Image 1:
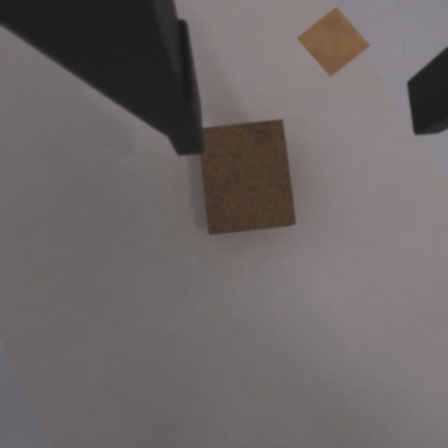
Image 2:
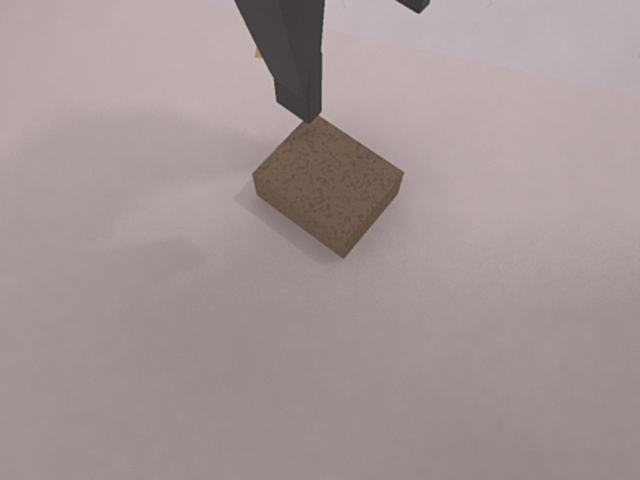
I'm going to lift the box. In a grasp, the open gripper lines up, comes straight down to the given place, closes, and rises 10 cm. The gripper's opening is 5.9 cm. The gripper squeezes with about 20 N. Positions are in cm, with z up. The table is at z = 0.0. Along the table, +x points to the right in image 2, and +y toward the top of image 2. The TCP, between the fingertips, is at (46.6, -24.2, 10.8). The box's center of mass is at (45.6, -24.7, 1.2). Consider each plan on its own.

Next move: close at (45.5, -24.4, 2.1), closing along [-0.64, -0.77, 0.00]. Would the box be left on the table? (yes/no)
no

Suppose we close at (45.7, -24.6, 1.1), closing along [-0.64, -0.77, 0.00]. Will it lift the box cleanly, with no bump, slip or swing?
Yes.

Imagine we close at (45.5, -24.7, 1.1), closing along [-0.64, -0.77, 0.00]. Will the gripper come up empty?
No

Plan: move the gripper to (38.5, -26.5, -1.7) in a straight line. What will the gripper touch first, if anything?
The box

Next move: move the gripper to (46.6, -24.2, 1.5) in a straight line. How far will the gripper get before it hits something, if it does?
About 8.4 cm
